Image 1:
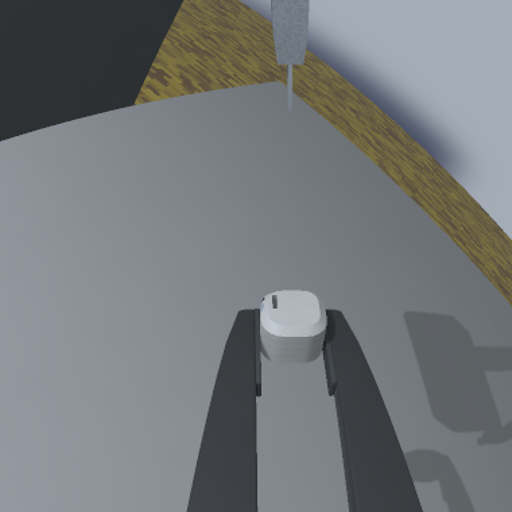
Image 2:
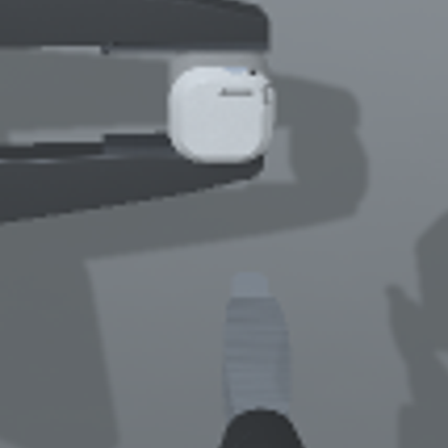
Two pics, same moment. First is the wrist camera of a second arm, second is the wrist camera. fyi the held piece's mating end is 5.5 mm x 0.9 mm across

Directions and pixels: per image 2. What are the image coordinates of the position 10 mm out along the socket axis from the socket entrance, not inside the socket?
(239, 114)
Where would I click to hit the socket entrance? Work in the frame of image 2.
(237, 93)
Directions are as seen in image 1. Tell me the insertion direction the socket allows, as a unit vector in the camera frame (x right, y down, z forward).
[0.00, 0.67, 0.74]
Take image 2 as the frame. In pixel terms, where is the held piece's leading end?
(249, 272)
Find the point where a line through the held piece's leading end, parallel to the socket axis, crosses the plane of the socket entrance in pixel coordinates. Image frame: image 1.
(278, 304)
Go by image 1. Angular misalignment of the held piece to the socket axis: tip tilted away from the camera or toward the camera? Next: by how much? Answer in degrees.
1° away
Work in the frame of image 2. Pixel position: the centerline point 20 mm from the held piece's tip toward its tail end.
(254, 339)
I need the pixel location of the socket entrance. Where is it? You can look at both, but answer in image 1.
(274, 301)
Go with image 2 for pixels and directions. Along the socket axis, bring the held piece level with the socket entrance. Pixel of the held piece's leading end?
(230, 97)
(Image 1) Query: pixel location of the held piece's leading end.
(289, 109)
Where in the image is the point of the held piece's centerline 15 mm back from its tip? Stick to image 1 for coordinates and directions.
(289, 49)
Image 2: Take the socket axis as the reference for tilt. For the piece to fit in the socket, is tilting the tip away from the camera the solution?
No
